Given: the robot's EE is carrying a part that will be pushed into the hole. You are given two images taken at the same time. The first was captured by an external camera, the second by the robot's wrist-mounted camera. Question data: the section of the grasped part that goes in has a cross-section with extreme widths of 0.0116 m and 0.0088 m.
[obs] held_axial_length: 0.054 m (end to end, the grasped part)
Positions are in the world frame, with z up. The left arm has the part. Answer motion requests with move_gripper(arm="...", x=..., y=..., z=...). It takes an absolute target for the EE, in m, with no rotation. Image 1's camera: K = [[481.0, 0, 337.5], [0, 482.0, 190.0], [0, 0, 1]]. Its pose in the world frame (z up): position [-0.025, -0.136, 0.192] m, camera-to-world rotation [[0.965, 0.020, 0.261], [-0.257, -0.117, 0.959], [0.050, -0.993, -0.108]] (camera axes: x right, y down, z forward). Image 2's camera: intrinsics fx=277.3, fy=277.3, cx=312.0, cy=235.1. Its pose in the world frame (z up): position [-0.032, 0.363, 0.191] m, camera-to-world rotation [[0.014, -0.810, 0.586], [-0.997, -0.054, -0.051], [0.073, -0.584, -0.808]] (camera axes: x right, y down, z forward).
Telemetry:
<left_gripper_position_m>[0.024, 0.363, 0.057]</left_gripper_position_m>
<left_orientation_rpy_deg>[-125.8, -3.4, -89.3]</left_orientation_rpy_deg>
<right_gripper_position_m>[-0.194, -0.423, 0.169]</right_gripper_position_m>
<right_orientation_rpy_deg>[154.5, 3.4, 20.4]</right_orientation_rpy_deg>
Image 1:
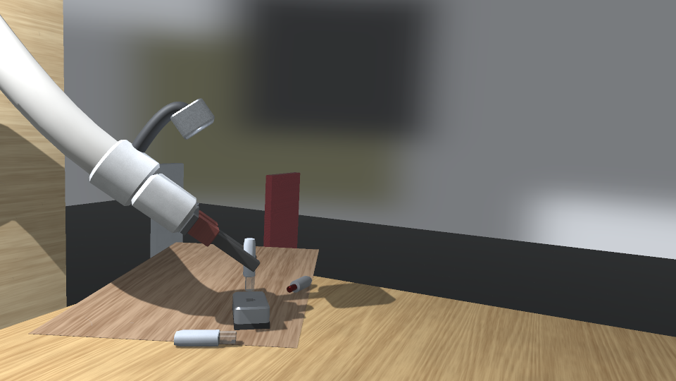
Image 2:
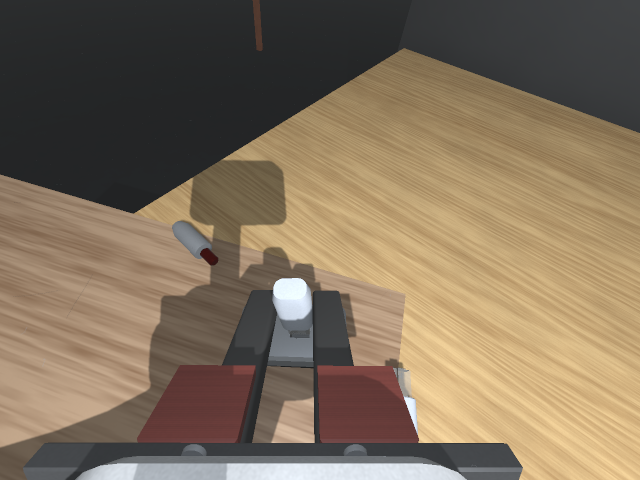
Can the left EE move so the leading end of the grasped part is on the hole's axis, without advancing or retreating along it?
move_gripper(arm="left", x=0.025, y=0.363, z=0.057)
